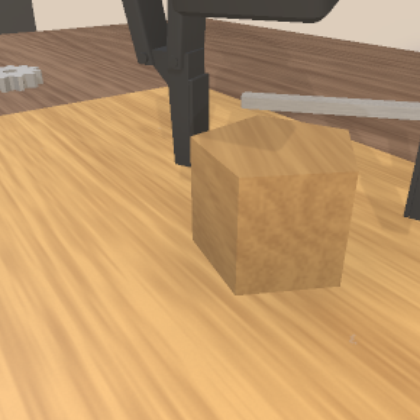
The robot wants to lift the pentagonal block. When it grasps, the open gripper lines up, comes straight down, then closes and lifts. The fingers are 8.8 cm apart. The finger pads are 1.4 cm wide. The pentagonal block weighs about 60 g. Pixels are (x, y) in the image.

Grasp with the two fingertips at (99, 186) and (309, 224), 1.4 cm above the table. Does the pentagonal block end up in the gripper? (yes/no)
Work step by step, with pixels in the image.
Way in: a finger hits the pentagonal block at (321, 141).
Answer: no
